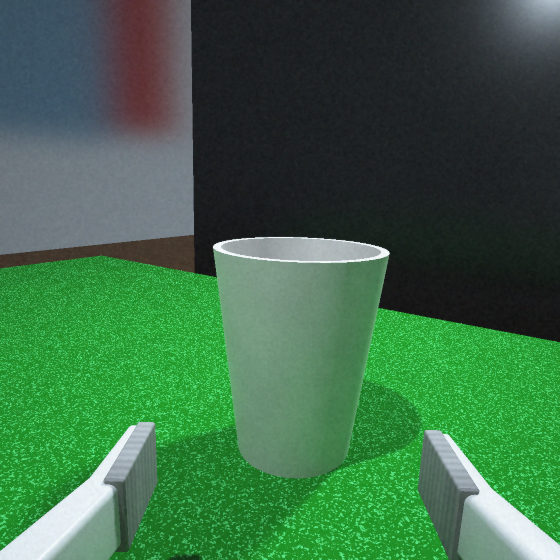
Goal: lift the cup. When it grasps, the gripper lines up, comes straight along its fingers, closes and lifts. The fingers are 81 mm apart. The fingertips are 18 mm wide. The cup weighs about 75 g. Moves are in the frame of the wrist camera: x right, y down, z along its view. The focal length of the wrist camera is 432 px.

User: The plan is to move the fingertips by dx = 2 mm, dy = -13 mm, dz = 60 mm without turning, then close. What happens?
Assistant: It slips out as the fingers close.

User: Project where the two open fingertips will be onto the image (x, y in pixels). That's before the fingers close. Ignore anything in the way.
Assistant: [200, 370] and [382, 376]

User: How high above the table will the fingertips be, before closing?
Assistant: 48 mm

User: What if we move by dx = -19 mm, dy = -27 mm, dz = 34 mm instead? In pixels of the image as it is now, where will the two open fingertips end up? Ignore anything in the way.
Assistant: [131, 347] and [341, 353]

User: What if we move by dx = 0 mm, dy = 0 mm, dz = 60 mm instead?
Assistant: [194, 399] and [376, 404]

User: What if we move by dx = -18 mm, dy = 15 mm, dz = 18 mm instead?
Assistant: [119, 476] and [351, 483]

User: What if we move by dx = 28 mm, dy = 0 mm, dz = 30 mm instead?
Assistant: [254, 421] and [469, 427]
